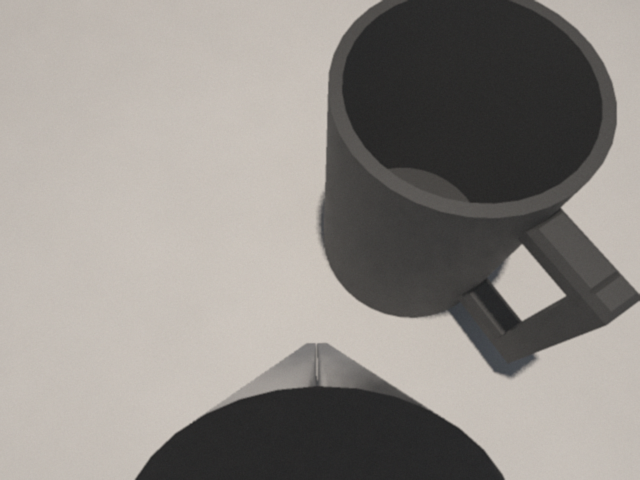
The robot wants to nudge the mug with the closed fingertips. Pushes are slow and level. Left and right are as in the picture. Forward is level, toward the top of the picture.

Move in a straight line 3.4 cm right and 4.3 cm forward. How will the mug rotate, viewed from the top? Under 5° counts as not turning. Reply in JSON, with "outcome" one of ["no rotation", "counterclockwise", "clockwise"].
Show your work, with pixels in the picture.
The push goes from (316, 353) to (429, 207).
In the picture, it goes mostly up.
The center of mass is at (437, 204). Projected to the push's height, it's at (451, 176).
The push's line passes through the center of mass.
Pushing up, through the center of mass, slides it with almost no turn.
Answer: {"outcome": "no rotation"}

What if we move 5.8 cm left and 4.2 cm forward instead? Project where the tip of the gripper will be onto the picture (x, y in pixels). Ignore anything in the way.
(122, 210)

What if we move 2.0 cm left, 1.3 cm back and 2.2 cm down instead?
(250, 409)

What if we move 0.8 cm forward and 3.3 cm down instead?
(317, 344)
